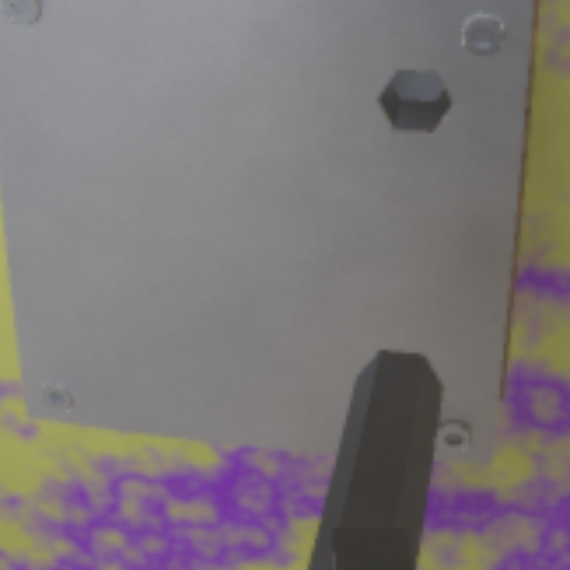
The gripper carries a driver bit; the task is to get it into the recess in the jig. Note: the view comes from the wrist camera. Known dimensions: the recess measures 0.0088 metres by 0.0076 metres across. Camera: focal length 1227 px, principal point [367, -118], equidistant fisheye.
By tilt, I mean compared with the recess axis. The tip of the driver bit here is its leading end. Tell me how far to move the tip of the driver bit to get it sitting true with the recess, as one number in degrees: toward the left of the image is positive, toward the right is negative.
3°

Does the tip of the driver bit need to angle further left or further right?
Further left

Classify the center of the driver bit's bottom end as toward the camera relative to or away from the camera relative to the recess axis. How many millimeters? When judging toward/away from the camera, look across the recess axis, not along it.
9.8 mm away

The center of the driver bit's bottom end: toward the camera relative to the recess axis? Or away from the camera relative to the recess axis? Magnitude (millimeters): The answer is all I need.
9.8 mm away
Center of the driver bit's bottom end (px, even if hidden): [400, 379]
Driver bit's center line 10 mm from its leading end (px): [387, 447]
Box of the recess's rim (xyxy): [380, 72, 450, 133]
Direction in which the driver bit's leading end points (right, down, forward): [0.14, -0.23, 0.96]
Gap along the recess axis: 40.6 mm
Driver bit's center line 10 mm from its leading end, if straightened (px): [392, 448]
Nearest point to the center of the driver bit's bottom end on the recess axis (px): [391, 288]
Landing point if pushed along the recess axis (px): [422, 178]
